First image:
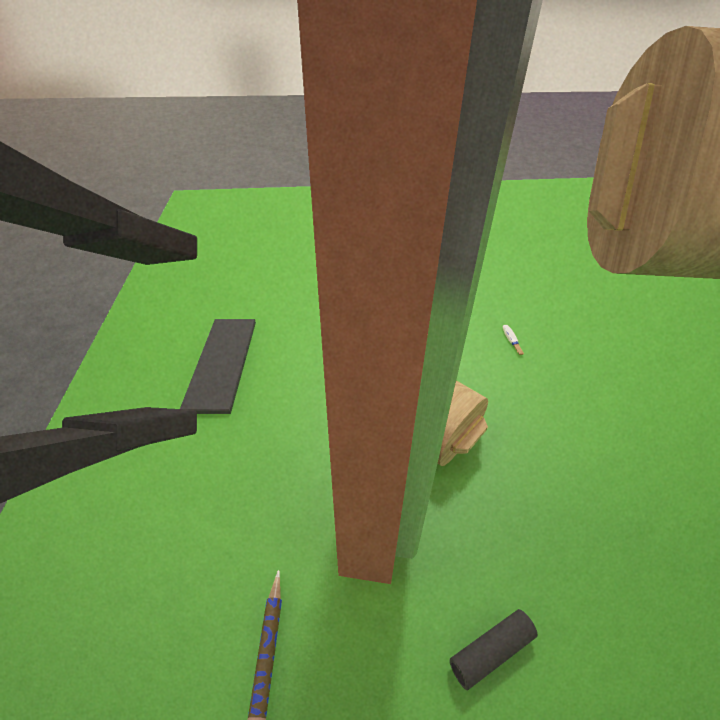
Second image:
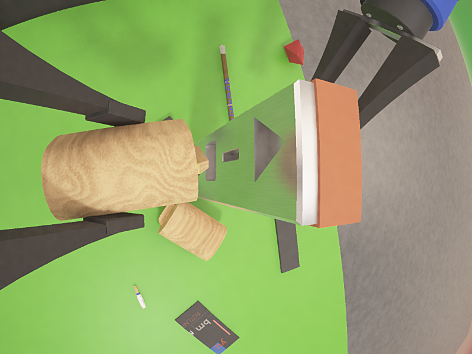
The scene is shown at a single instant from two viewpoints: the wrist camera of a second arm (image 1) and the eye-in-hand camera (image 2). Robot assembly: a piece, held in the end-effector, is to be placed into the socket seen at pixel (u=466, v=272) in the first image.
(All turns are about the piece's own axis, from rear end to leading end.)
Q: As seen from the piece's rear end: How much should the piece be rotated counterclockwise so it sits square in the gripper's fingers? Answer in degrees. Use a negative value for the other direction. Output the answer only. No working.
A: 26
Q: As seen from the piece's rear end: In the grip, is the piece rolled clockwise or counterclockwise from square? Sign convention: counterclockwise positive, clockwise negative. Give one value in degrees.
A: -26
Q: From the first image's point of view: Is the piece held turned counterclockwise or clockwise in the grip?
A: counterclockwise
